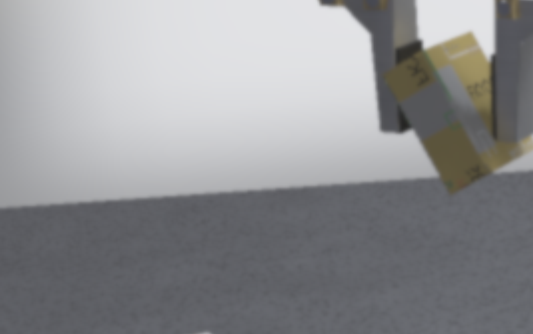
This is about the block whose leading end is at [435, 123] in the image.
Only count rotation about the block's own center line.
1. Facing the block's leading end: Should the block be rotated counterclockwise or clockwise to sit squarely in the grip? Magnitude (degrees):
Clockwise, 30.9°
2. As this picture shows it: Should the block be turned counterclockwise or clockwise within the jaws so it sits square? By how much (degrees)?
Clockwise, 30.9°
